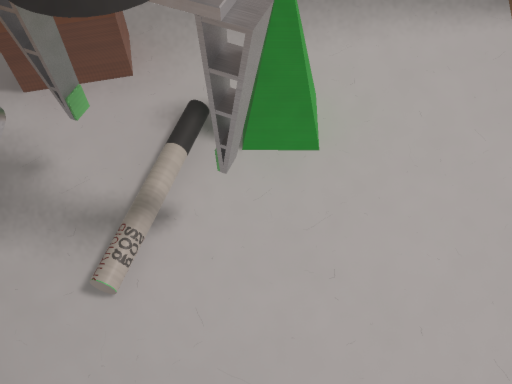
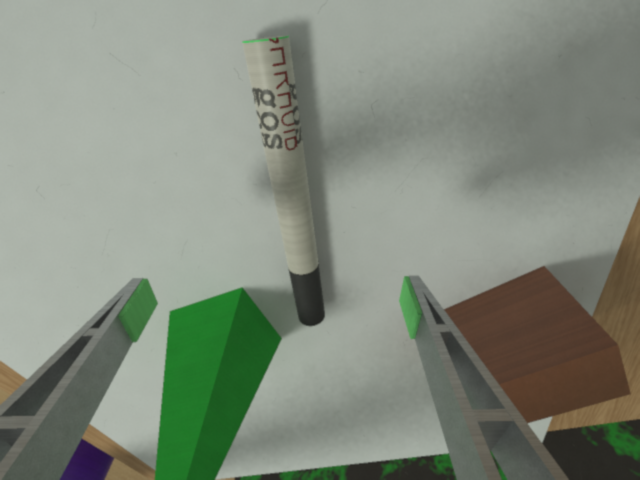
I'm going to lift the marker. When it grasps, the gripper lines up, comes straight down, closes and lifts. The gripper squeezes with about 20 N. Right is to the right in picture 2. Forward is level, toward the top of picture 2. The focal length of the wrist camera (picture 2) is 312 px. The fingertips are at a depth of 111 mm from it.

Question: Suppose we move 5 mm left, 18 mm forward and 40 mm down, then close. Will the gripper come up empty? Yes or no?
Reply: Yes

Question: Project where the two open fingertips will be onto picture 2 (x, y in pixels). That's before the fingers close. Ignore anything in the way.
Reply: (169, 193) and (375, 192)

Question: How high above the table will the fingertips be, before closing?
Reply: 13 mm
